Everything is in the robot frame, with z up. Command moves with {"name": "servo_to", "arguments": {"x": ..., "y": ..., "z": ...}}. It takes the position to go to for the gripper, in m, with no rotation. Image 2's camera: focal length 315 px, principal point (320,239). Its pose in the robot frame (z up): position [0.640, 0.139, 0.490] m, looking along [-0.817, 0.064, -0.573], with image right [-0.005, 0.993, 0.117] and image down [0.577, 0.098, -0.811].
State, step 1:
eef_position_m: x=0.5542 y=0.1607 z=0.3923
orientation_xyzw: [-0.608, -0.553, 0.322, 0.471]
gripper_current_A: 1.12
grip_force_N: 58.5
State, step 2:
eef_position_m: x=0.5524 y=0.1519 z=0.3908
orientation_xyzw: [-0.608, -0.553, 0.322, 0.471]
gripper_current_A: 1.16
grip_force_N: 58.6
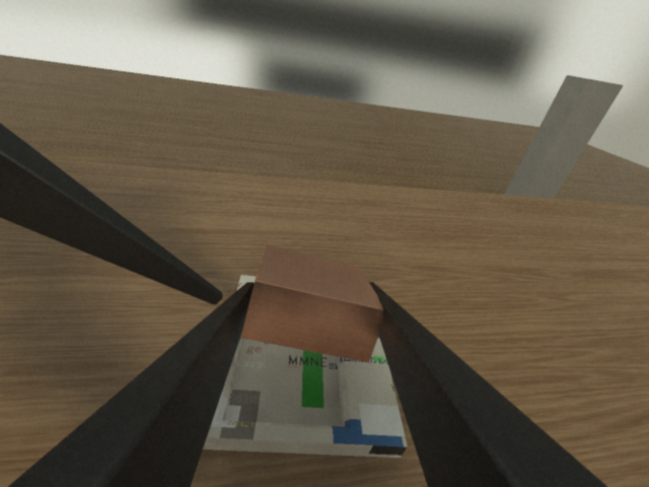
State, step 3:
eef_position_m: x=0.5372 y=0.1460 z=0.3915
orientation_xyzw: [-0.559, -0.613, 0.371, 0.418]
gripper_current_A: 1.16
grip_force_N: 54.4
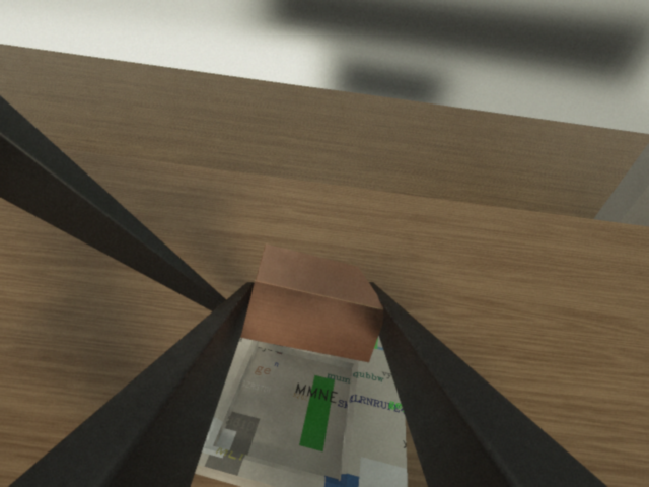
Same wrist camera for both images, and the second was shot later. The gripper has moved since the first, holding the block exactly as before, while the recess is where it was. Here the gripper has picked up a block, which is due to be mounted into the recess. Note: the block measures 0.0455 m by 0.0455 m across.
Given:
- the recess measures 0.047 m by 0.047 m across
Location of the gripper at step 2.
x=0.5524 y=0.1519 z=0.3908
